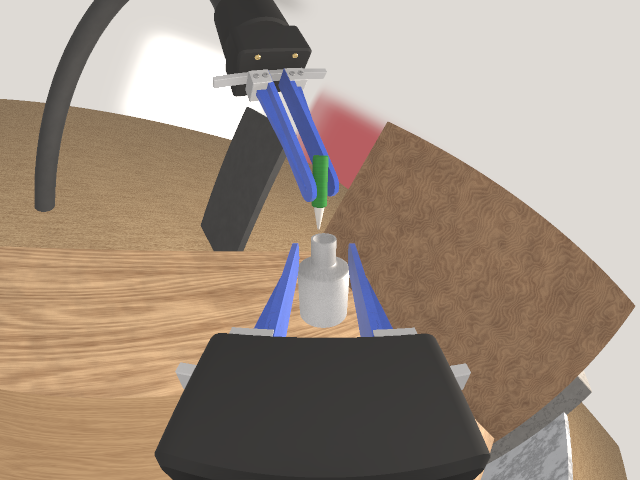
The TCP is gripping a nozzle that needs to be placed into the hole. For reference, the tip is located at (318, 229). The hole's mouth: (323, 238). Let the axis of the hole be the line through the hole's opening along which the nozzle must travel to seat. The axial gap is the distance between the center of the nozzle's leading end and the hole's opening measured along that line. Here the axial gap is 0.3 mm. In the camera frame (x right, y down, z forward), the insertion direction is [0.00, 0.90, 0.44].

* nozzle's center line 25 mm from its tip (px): (319, 196)
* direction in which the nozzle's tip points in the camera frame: [-0.03, 0.95, 0.33]
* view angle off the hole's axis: 64°
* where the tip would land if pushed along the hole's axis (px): (318, 229)
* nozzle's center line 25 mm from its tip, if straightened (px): (318, 197)
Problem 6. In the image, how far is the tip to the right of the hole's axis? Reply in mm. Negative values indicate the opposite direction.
-3.7
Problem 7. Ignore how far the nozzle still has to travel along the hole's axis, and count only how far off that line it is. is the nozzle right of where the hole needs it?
no
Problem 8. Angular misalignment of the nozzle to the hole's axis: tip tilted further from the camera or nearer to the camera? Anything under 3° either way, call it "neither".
nearer
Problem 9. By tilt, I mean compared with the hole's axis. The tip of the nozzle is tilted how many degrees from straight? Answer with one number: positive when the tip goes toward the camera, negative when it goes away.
+7°
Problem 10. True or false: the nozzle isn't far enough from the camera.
False
